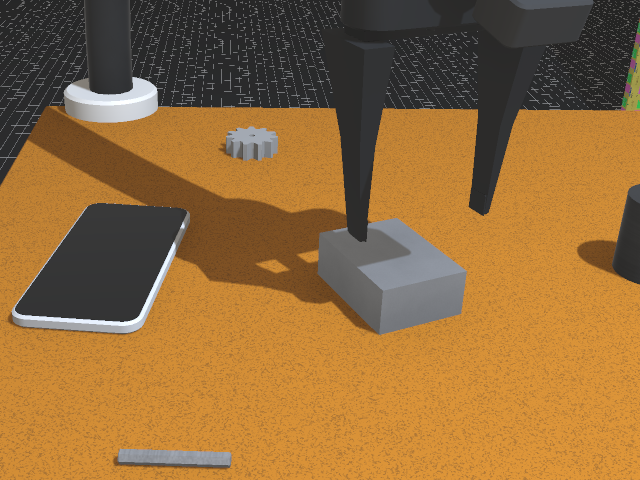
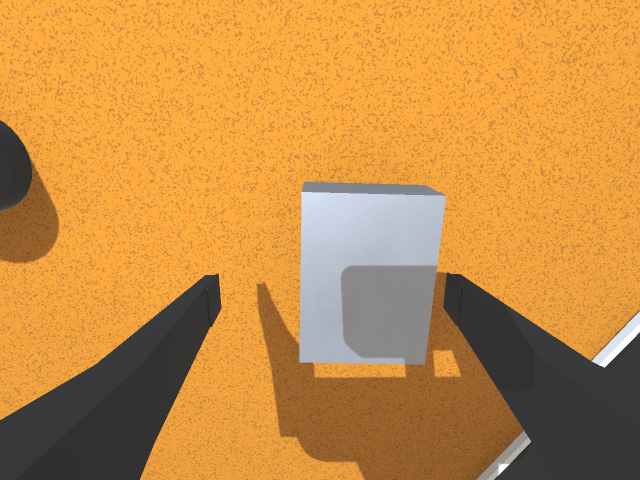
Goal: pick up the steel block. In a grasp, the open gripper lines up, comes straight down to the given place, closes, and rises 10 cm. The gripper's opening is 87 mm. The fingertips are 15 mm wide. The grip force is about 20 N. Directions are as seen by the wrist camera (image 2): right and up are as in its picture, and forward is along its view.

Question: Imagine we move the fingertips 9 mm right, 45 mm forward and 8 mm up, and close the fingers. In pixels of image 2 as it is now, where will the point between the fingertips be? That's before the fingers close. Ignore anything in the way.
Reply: [348, 263]

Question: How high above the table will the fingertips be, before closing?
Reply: 4 mm

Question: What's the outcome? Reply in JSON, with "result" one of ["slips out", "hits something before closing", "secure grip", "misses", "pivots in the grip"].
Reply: {"result": "secure grip"}

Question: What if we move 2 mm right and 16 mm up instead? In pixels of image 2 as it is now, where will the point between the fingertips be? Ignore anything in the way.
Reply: [337, 249]

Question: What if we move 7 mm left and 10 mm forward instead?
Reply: [314, 287]

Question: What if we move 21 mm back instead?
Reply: [335, 299]

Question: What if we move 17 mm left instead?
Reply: [289, 290]
